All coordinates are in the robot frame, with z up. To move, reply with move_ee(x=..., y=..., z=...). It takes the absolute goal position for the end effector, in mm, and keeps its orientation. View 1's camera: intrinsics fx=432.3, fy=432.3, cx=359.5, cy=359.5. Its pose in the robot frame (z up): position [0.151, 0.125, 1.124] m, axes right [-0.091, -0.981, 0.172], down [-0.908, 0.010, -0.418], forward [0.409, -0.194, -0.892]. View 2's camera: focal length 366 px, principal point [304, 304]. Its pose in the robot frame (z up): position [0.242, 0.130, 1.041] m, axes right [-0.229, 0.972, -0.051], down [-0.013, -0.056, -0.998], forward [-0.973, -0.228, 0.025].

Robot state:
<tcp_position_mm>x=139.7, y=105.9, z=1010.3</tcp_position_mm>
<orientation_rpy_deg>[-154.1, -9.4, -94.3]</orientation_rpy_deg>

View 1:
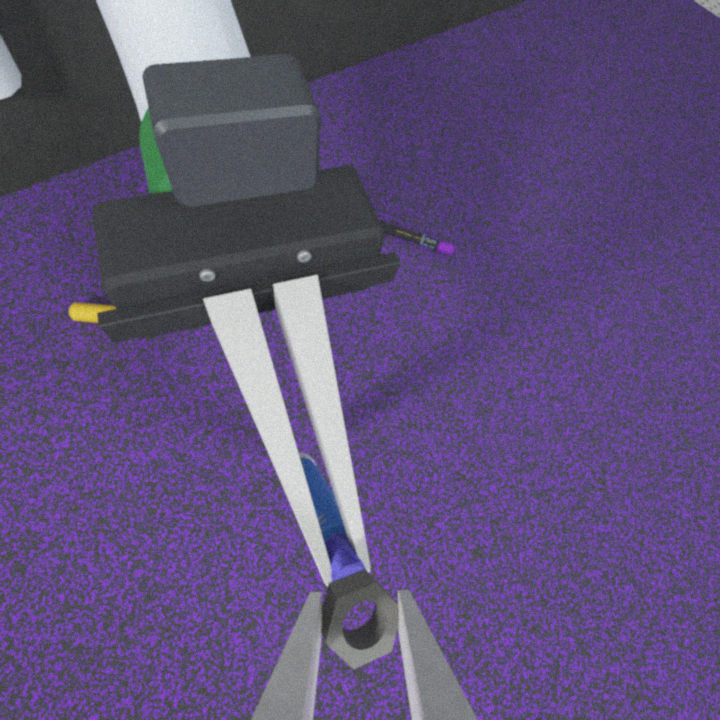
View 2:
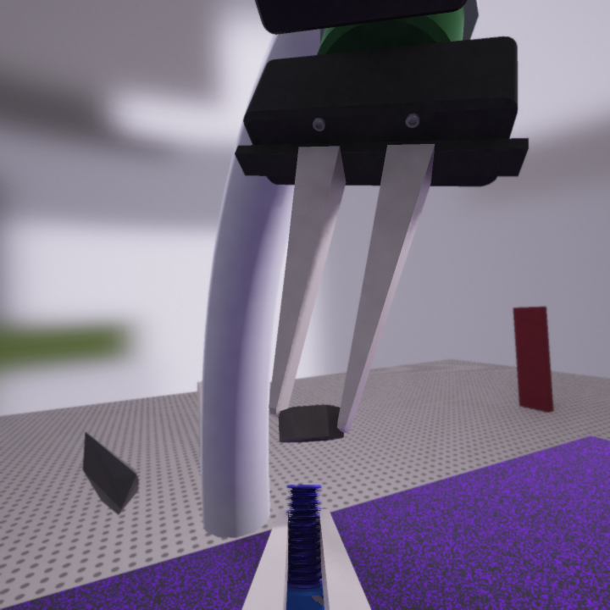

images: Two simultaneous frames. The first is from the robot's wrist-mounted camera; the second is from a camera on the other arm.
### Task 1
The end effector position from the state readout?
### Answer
x=139.7, y=105.9, z=1010.3
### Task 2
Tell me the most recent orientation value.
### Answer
[-154.1, -9.4, -94.3]
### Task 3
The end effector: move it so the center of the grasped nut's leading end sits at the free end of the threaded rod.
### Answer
move_ee(x=144.5, y=104.2, z=999.9)
